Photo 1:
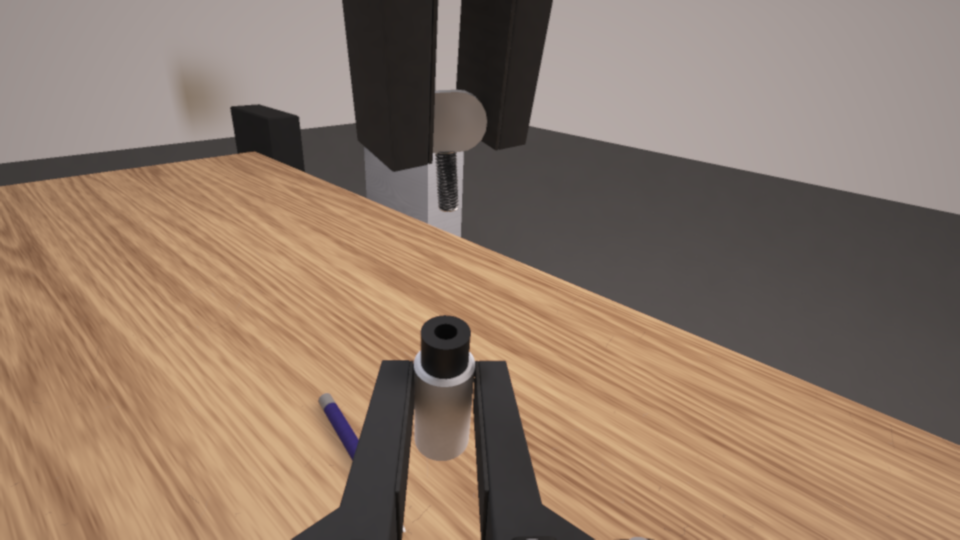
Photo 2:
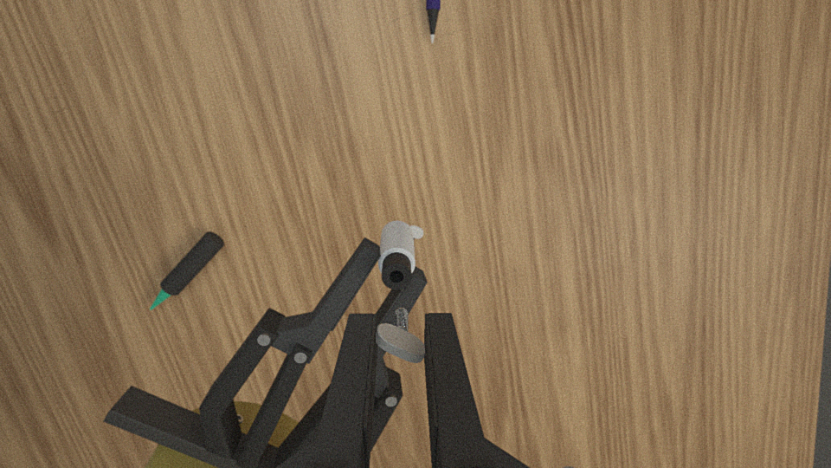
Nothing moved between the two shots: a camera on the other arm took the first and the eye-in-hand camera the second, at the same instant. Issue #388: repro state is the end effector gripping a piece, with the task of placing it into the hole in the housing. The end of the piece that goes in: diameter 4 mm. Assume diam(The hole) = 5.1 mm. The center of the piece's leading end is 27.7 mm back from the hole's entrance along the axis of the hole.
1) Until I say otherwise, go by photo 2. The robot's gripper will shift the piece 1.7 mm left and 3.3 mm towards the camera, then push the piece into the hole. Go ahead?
Not yet. That move goes the wrong way. Tilt the piece's back end 7 deg away from the camera, pivoting on its tip. Move the piece 1.7 mm left and 3.3 mm away from the camera. Then push it straight in.
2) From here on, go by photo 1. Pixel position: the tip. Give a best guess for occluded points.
[448, 208]
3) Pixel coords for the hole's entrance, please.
[445, 331]
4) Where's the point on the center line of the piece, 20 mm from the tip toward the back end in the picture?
[443, 97]
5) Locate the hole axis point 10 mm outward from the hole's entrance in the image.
[447, 294]
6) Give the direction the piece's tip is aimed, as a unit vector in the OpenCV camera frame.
[0.01, 0.86, 0.51]
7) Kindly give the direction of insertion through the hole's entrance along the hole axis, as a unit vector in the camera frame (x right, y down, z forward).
[-0.07, 0.81, 0.58]
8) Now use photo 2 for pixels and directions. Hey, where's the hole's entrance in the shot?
[396, 276]
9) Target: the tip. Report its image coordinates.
[401, 313]
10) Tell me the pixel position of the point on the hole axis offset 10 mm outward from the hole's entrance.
[396, 291]
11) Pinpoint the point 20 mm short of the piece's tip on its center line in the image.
[400, 350]
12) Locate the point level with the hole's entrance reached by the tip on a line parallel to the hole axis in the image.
[401, 268]
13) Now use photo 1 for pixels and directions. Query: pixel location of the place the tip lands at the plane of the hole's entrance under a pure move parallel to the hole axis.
[444, 320]
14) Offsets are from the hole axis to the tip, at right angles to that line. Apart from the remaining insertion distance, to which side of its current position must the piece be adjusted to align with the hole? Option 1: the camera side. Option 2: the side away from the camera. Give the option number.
1
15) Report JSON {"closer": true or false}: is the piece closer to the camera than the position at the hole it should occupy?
{"closer": false}
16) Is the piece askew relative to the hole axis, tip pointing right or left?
right
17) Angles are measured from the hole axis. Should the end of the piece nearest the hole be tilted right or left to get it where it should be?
left
